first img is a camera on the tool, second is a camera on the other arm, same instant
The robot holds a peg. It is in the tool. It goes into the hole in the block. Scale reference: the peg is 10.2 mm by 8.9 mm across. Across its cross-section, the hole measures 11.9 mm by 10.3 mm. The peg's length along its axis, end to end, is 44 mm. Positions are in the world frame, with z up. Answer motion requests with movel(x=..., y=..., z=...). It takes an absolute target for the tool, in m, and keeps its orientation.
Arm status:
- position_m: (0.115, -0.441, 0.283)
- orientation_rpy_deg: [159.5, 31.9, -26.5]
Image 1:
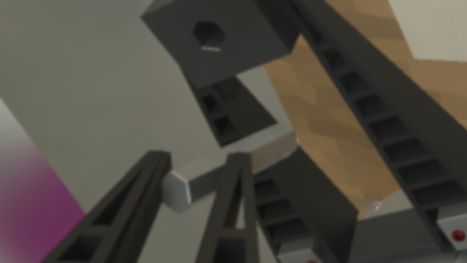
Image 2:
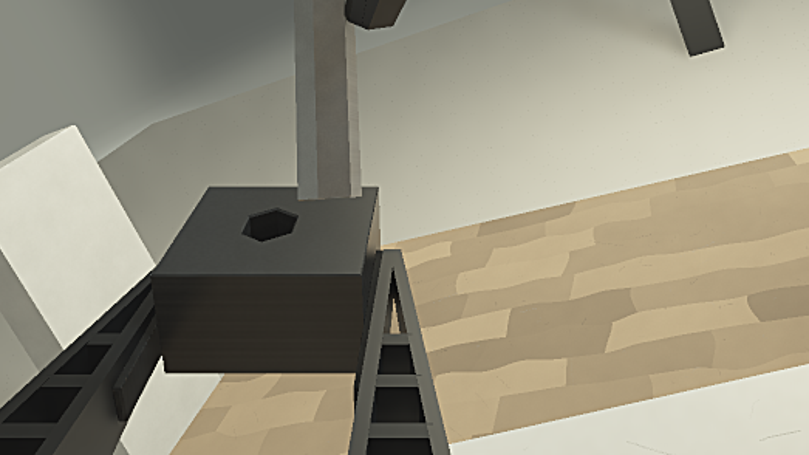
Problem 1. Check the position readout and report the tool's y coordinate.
-0.441 m
